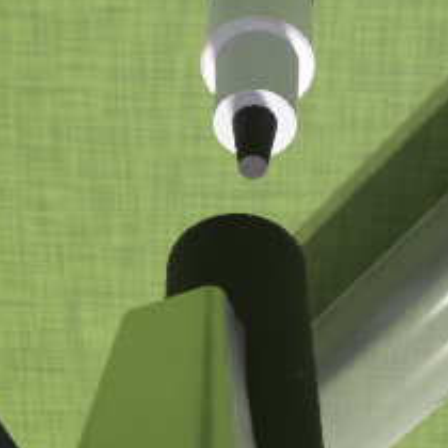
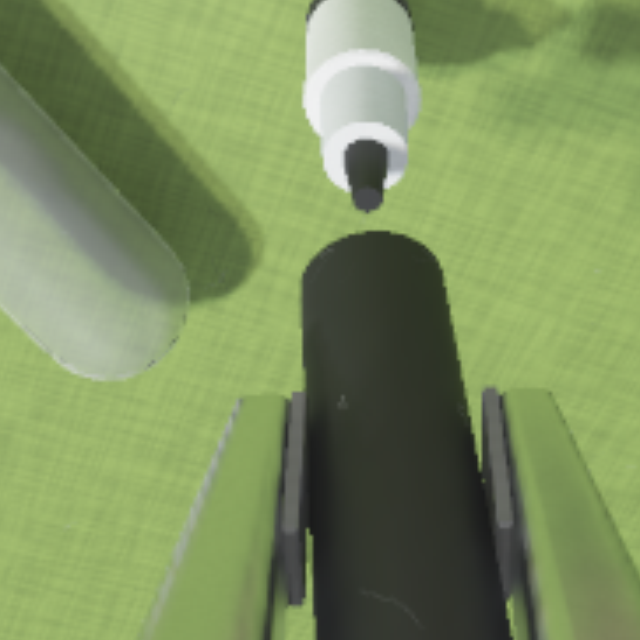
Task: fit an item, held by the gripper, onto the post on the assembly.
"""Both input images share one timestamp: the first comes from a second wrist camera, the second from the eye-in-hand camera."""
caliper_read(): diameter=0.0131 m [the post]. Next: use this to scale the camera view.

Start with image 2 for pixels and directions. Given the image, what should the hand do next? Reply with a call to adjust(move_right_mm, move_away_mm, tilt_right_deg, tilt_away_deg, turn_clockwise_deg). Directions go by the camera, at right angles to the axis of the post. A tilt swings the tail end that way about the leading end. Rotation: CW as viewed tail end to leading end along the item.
adjust(0.0, 1.5, -3, -4, 0)
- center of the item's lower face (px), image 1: x=236, y=269
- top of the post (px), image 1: x=252, y=167
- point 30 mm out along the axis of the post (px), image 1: x=245, y=328
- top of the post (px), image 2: x=367, y=200
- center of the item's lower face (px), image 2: x=372, y=285
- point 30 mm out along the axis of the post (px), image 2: x=375, y=355
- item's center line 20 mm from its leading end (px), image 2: x=387, y=418
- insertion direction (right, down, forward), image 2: [-0.04, -0.44, 0.90]
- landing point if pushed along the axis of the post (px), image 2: x=367, y=190
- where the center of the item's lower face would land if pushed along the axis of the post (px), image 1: x=242, y=170
